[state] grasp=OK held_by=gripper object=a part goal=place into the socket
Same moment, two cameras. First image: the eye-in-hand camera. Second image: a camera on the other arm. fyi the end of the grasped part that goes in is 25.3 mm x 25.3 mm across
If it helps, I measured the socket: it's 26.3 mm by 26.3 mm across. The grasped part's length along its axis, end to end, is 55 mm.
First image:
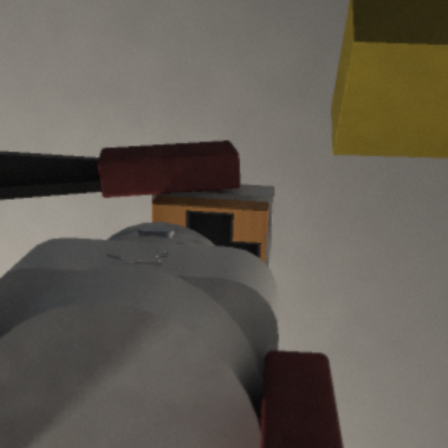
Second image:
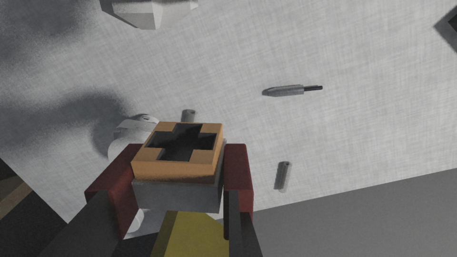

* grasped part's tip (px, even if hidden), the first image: [167, 317]
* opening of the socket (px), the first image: [208, 262]
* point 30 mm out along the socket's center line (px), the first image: [197, 301]
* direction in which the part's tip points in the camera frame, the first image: [0.00, -0.38, 0.93]
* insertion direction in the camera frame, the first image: [0.00, -0.38, 0.93]
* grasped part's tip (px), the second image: [155, 26]
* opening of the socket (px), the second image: [181, 139]
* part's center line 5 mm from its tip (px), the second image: [152, 8]
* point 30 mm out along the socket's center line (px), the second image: [172, 69]
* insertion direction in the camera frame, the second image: [0.02, 0.86, 0.51]
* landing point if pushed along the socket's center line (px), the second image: [174, 146]
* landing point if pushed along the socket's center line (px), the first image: [189, 255]
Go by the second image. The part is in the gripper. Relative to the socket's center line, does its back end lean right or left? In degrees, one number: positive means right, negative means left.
0
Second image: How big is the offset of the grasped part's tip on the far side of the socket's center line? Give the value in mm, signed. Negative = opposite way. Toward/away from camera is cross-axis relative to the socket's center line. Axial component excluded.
-4.2
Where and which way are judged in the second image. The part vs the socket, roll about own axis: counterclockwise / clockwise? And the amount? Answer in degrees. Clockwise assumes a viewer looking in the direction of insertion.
0 degrees
